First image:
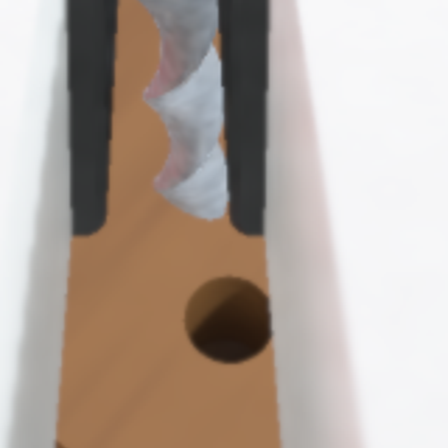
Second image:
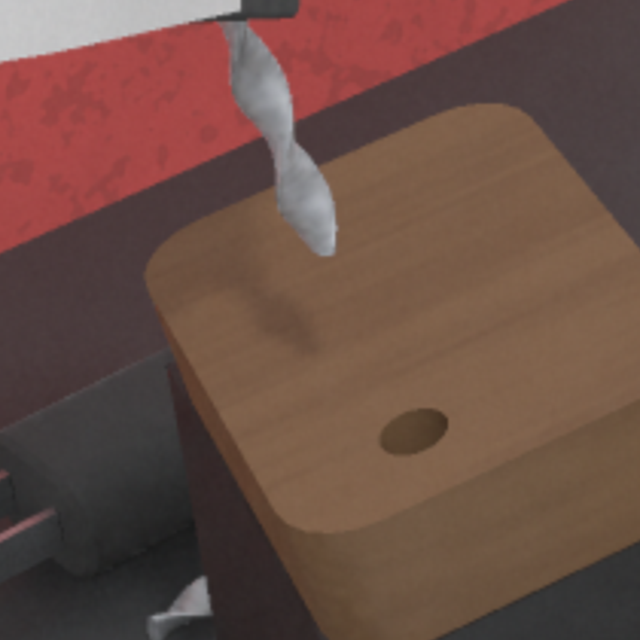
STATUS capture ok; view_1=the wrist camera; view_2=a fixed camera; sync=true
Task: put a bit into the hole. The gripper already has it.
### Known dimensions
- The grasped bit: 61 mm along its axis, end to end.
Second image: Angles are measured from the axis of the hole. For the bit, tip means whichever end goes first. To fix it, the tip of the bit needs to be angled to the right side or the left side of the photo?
It needs to be angled to the left side.

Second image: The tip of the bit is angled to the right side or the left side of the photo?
It is angled to the right side.

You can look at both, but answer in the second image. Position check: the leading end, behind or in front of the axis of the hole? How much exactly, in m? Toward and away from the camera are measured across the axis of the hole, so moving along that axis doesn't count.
0.0024 m behind

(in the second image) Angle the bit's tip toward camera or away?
away

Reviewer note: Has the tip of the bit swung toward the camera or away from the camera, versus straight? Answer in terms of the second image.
The tip has swung 1.5° toward the camera.

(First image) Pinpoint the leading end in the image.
(191,197)

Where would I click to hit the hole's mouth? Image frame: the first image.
(229,319)

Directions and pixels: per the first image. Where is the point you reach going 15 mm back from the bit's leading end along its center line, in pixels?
(184,102)

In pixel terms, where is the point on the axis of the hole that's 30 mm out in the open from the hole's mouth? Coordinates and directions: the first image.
(240,164)

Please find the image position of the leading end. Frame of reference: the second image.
(321,244)

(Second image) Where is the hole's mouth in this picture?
(413,431)

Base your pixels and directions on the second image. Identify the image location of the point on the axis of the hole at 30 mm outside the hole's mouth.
(332,203)

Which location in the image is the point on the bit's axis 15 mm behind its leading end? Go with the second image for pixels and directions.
(274,124)

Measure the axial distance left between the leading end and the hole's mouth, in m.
0.0243

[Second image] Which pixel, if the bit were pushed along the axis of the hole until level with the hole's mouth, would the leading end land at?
(387,426)

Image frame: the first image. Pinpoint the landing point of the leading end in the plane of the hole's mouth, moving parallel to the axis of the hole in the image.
(188,318)
